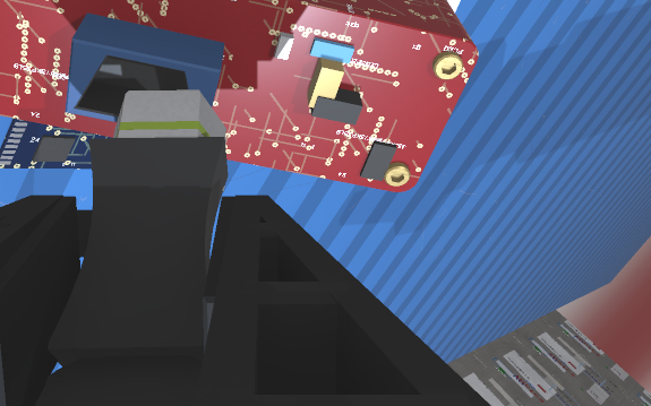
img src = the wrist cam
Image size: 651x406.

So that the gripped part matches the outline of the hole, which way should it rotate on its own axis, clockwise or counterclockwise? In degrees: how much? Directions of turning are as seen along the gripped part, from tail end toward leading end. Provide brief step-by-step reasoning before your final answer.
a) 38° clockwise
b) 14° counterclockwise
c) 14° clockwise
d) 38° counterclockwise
Across its leading end, its midline runs from (115, 108) to (219, 107)
Matched to the hole, that would run from (114, 101) to (218, 114)
So it's rolled about 14° counterclockwise
Answer: c

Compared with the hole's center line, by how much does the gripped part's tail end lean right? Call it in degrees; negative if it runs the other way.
7

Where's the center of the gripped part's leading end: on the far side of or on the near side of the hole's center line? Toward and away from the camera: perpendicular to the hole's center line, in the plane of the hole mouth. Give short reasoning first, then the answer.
Leading end at (167, 108), hole at (141, 92)
Gap along the axis ≈ 8.5 mm
Pushed straight in, it lands at (174, 80)
Its miss has a component of 21.0 px to the near side
Scale that way ≈ 4.87 px/mm
Offset = 21.0 / 4.87 = 4.3 mm
Answer: Near side

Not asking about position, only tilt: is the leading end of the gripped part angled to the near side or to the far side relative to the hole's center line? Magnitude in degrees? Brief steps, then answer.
If it were straight, the gripped part would be seen about 35° from end-on
It's seen about 53° from end-on
Its tail end leans 53 - 35 = 18° to the far side, so its leading end points to the near side
Answer: Near side, 18°

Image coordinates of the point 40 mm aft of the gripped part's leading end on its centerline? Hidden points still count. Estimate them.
(136, 384)

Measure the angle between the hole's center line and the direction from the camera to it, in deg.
34°

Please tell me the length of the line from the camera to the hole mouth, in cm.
10.6 cm

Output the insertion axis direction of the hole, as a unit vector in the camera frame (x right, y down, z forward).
[0.00, -0.51, 0.86]

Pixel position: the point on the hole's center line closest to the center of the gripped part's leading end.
(131, 121)

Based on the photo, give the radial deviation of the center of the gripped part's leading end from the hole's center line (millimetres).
6.5 mm
